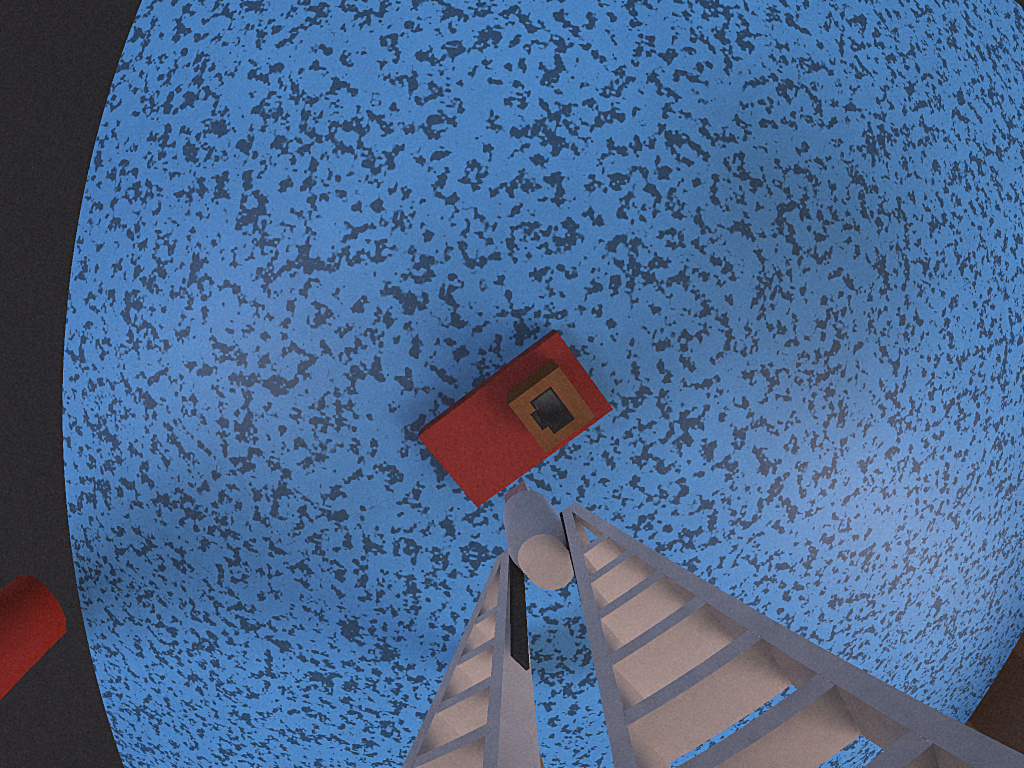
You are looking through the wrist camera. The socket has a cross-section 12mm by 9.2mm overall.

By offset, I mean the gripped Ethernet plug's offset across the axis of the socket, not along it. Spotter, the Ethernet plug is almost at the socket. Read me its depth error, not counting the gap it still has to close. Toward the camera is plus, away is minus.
-13 mm

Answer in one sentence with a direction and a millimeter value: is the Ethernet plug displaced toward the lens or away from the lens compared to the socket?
It is displaced 13 mm away from the lens.

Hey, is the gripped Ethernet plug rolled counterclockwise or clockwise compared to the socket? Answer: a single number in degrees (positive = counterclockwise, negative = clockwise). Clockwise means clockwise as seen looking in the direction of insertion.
1

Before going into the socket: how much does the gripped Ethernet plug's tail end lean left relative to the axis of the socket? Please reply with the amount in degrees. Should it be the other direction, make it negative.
-3

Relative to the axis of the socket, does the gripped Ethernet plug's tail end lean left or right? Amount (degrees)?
3° right

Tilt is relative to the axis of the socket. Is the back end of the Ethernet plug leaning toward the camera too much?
Yes

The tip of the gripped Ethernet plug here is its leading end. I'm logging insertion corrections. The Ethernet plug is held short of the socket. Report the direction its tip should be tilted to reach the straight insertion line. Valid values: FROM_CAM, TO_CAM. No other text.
TO_CAM

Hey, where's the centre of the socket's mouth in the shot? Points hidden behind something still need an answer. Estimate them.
[552, 410]

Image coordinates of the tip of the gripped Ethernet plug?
[527, 503]

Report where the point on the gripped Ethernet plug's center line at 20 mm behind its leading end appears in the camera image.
[534, 525]

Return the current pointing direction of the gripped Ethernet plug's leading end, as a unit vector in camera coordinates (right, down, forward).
[-0.05, -0.04, 1.00]

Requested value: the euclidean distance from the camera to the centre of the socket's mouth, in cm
16.9 cm

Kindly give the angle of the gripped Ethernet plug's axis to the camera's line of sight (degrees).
16

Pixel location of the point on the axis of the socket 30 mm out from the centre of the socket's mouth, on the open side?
[566, 438]

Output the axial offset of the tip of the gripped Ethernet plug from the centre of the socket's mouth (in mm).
33

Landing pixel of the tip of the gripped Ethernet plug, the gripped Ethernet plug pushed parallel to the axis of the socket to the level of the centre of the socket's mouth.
[519, 461]

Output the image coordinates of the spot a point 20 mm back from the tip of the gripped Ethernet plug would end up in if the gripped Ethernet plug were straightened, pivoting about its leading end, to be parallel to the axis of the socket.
[533, 538]
